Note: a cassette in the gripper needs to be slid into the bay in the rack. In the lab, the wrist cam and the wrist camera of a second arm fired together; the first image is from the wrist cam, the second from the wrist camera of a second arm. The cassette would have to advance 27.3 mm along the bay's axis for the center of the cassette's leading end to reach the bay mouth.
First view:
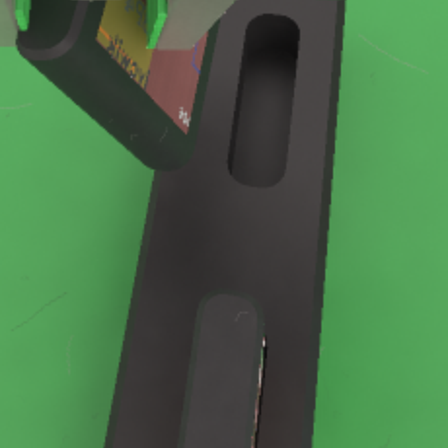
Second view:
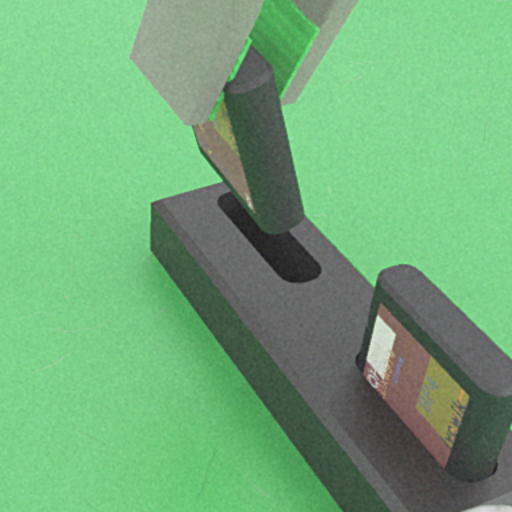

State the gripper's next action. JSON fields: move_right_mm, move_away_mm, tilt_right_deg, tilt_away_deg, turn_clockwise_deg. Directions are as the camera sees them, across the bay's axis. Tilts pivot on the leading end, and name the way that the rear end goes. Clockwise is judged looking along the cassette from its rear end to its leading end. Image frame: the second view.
{"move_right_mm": 5.6, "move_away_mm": 15.2, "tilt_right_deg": 15, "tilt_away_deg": 10, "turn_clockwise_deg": -2}

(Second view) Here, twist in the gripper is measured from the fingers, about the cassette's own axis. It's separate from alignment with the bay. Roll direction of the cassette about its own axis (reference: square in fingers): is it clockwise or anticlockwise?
Clockwise
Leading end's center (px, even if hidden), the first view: (185, 71)
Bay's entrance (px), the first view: (264, 95)
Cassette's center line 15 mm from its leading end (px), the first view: (152, 31)
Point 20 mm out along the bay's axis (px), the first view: (265, 52)
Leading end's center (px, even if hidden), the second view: (250, 181)
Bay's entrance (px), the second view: (267, 234)
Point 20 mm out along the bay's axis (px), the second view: (275, 171)
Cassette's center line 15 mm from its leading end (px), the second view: (237, 135)
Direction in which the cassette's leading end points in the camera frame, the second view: [0.29, 0.63, 0.72]
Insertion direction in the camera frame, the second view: [0.01, 0.75, 0.66]
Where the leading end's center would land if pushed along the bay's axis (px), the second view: (240, 269)
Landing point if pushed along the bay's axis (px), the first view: (195, 128)

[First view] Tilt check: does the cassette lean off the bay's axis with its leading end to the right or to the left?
Right
